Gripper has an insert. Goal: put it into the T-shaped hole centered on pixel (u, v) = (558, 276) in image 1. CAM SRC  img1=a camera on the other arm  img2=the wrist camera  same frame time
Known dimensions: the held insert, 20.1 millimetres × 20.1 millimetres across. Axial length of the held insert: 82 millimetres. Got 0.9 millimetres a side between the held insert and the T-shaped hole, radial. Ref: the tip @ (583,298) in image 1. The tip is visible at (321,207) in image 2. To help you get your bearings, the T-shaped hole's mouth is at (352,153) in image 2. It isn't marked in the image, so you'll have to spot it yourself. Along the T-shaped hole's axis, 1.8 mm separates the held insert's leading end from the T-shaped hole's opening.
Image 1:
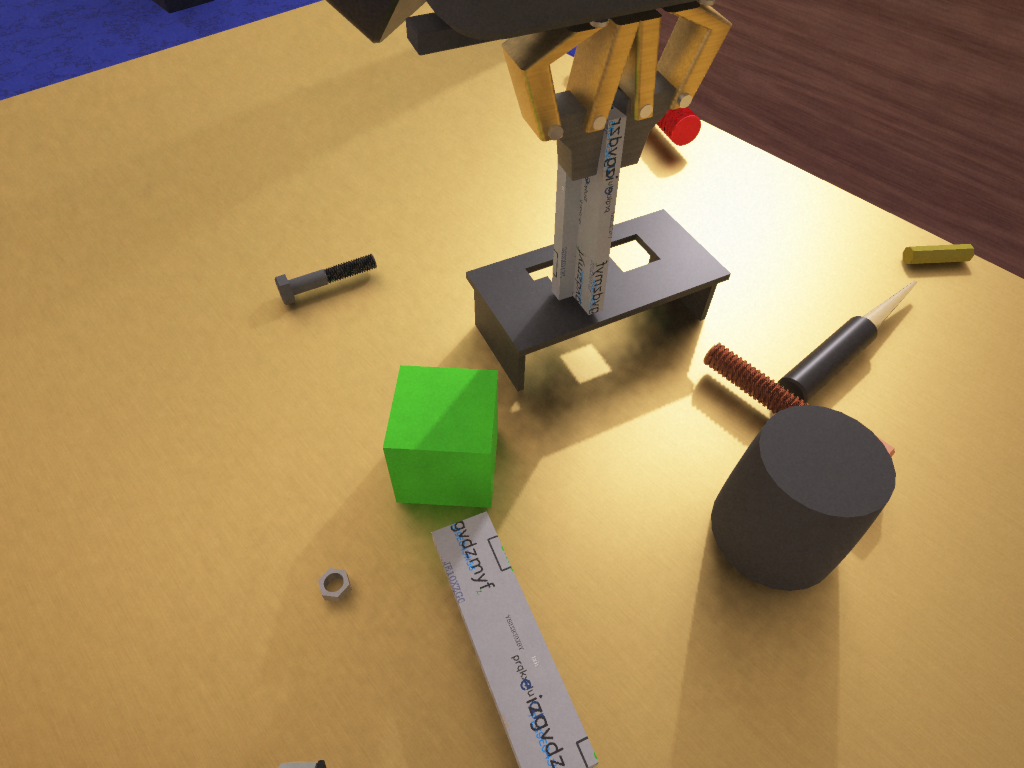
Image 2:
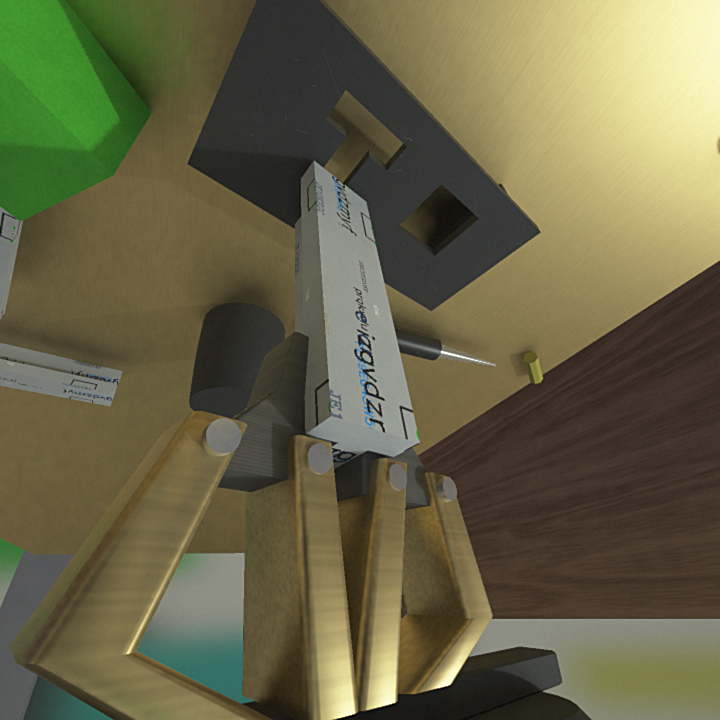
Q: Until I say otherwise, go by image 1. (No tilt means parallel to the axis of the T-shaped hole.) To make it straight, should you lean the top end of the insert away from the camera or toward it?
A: toward
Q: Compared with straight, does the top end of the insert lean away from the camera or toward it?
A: away
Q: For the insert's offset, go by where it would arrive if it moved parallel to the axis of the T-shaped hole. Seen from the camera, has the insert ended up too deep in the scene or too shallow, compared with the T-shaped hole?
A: Too shallow
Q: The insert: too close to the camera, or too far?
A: Too close
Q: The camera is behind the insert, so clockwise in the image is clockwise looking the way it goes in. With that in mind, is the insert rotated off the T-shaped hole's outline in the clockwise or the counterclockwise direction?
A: It's rotated off in the clockwise direction.
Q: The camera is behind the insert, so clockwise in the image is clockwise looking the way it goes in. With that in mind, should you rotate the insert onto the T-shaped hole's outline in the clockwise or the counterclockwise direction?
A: Rotate it in the counterclockwise direction.
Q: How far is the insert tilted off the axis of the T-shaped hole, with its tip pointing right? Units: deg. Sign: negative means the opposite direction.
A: +2
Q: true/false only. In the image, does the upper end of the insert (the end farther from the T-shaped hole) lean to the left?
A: true
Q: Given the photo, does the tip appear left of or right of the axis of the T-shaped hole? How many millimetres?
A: Right, 11.7 mm
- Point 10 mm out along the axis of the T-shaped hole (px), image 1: (560,258)
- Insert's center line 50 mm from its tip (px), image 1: (593,192)
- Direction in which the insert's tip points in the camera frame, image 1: [0.01, 0.68, 0.73]
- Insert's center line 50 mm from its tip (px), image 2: (330,322)
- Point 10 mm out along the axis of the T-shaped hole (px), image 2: (354,172)
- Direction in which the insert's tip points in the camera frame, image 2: [-0.11, -0.79, 0.60]
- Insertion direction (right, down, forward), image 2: [-0.05, -0.83, 0.56]
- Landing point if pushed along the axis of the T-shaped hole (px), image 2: (321,203)
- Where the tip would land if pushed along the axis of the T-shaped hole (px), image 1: (583,301)
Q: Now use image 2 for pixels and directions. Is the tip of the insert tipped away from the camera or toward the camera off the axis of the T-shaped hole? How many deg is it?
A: Away, 3°
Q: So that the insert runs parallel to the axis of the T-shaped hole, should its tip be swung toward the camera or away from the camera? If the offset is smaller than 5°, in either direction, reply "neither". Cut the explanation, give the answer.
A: neither
